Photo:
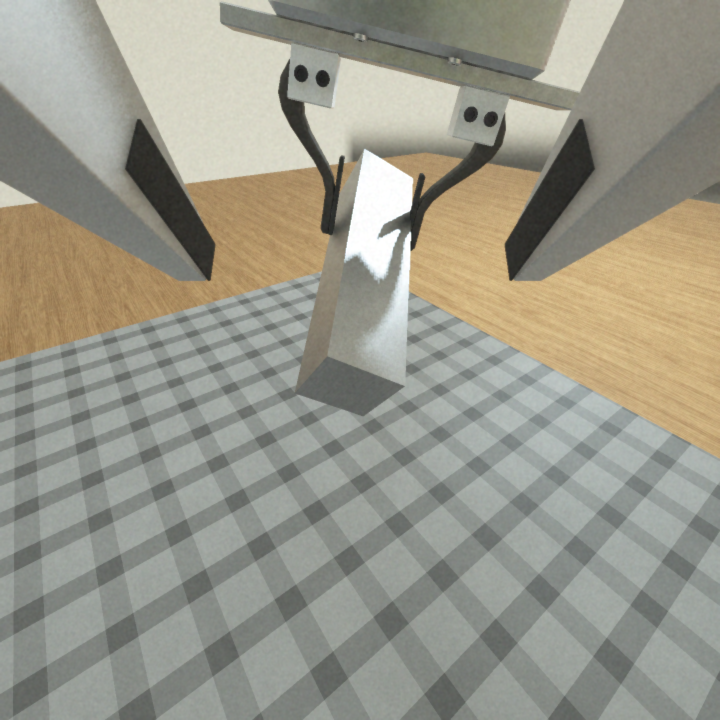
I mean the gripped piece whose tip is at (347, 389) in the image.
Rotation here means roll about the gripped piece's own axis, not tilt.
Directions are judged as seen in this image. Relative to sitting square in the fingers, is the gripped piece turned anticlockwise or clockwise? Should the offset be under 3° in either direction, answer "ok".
clockwise
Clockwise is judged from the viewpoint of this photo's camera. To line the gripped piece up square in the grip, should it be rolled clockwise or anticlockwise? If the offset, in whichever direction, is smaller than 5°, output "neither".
anticlockwise
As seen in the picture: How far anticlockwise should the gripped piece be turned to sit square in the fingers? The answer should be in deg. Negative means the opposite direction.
19
